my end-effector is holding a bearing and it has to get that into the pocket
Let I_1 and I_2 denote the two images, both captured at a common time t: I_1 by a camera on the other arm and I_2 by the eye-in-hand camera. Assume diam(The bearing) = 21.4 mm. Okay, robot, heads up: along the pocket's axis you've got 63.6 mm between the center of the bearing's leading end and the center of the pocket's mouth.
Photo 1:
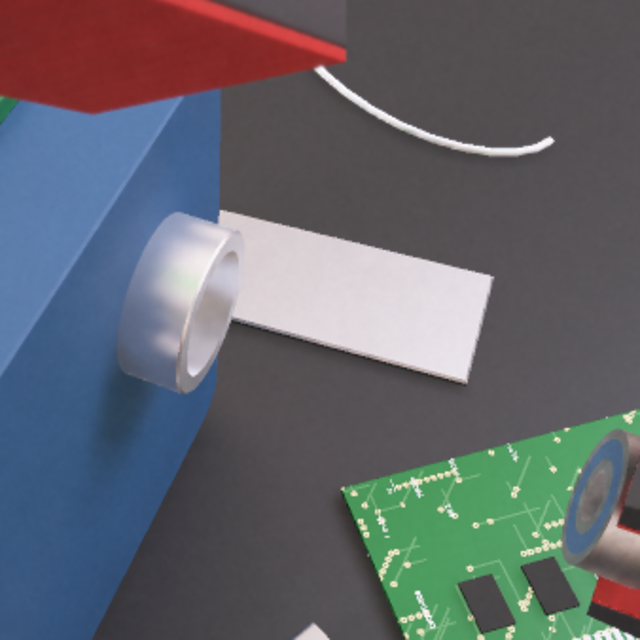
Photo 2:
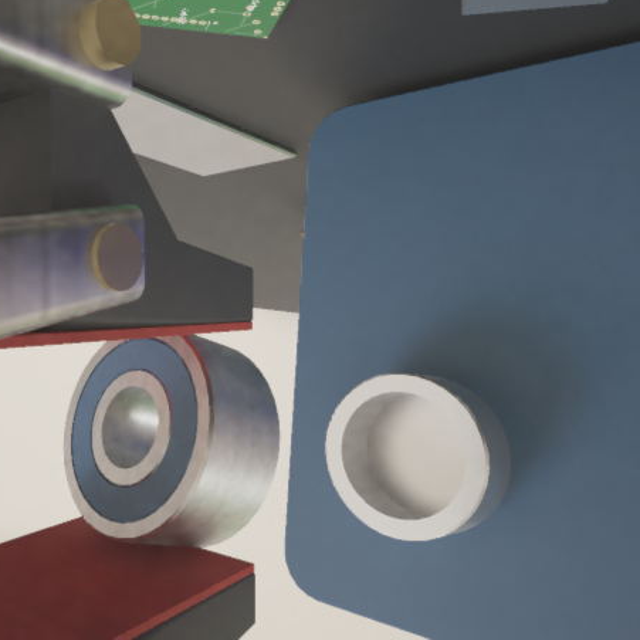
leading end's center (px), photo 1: (593, 496)
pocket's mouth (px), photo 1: (213, 313)
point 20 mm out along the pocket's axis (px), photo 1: (328, 352)
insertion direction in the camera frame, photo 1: [-0.90, -0.32, 0.30]
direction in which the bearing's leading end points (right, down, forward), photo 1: [-0.93, -0.35, 0.14]
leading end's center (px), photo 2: (196, 441)
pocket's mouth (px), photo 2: (399, 454)
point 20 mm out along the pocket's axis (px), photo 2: (342, 458)
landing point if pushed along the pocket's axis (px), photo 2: (438, 436)
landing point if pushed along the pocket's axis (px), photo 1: (198, 356)
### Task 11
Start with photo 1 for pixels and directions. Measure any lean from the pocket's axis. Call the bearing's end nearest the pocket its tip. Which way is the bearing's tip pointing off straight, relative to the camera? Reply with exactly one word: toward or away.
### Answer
toward
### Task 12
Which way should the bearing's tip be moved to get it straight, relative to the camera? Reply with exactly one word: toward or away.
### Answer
away
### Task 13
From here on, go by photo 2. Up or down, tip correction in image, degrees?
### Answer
Up 9°
